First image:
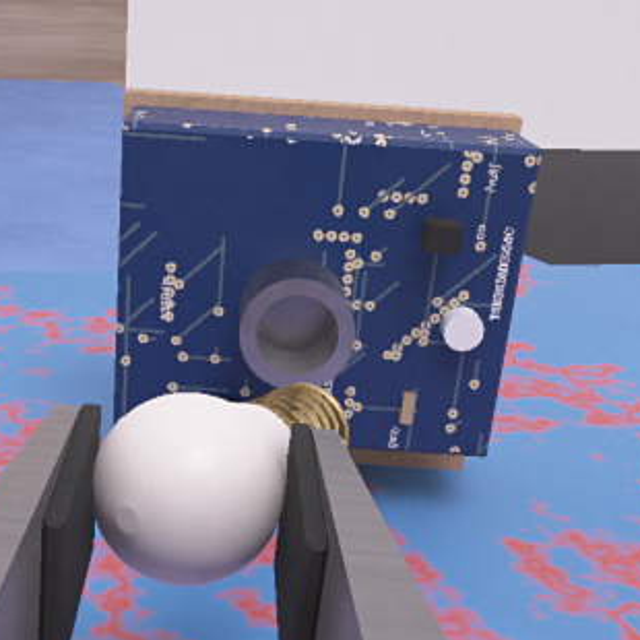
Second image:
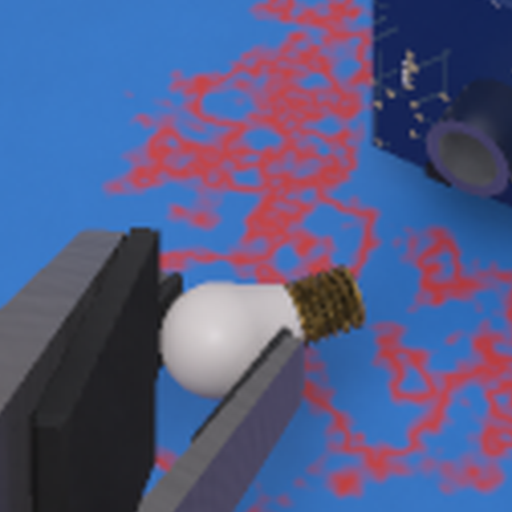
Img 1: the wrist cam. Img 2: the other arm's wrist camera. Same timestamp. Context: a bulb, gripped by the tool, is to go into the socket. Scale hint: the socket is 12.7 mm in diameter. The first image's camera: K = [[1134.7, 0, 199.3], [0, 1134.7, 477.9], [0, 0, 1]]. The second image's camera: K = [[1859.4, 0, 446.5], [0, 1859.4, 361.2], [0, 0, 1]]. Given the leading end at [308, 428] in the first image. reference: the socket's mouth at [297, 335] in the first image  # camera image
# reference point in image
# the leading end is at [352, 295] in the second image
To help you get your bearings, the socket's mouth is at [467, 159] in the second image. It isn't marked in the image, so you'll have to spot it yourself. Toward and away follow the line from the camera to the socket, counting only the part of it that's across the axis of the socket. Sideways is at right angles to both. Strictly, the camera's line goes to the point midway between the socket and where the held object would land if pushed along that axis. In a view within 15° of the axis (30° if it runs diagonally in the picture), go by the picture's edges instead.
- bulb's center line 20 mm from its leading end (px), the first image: [214, 476]
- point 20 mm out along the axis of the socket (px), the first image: [304, 379]
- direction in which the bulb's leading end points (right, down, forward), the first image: [0.58, -0.29, 0.76]
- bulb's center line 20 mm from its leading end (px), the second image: [246, 331]
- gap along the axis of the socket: 40 mm
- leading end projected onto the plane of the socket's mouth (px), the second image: [464, 155]
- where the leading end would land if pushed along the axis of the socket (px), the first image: [293, 330]
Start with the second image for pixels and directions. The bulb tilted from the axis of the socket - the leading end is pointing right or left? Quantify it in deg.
right, 31°
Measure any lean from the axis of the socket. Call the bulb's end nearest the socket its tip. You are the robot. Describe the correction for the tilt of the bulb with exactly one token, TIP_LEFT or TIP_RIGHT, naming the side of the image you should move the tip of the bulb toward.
TIP_LEFT
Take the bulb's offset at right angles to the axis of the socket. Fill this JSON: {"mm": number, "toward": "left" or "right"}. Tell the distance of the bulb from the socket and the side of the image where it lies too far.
{"mm": 1, "toward": "left"}
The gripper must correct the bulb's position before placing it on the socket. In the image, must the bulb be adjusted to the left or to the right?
To the right
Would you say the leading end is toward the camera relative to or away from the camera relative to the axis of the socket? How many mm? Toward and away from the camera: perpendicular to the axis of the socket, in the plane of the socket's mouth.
0 mm
